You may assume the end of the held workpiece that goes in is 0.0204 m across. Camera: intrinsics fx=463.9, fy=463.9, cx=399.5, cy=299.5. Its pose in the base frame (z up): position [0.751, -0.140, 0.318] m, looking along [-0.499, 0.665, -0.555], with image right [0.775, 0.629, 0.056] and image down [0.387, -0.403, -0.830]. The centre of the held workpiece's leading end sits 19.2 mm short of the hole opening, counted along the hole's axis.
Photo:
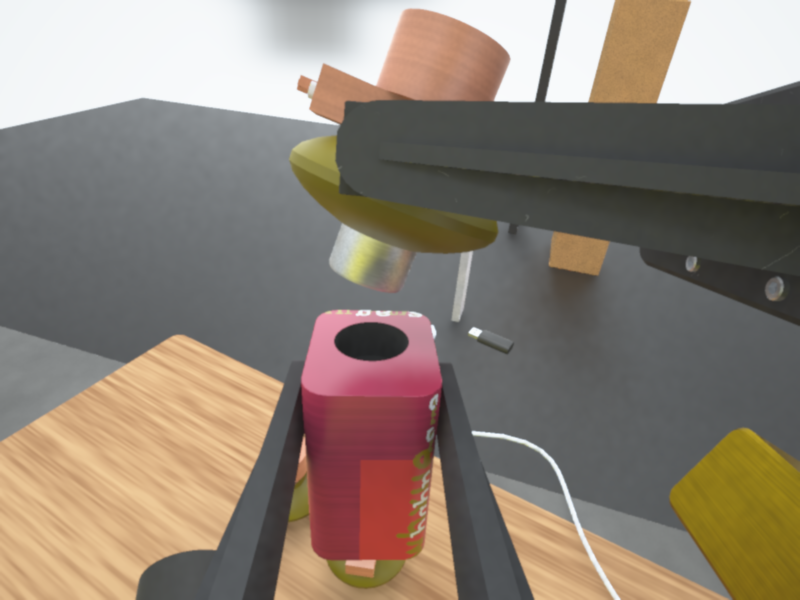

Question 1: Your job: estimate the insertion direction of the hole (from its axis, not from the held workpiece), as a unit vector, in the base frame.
[0.09, -0.09, -0.99]

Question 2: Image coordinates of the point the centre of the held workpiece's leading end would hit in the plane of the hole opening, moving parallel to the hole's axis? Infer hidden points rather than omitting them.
[364, 339]

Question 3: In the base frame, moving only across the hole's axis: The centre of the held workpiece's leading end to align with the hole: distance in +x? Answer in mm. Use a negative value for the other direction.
1.8

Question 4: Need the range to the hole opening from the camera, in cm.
13.1 cm

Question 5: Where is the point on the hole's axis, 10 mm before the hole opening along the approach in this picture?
[372, 308]

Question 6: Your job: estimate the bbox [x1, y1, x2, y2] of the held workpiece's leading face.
[329, 261, 399, 292]

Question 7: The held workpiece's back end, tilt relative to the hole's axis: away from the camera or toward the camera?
away

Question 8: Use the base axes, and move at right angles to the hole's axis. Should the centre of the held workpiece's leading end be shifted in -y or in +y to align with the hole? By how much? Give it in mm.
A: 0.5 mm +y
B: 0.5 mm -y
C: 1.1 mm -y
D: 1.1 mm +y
D

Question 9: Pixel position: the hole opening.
[371, 340]

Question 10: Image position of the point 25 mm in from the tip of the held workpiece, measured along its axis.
[400, 185]

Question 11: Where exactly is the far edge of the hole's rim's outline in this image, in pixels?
[371, 321]

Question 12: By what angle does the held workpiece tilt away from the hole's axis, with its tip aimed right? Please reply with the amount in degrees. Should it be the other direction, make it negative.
-19

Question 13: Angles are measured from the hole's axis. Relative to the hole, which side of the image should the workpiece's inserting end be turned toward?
Right

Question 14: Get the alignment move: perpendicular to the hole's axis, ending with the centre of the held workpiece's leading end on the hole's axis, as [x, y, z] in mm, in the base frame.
[1.8, 1.1, 0.1]

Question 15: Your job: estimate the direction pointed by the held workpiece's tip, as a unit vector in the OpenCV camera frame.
[-0.36, 0.89, 0.26]

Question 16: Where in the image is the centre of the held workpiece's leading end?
[365, 276]
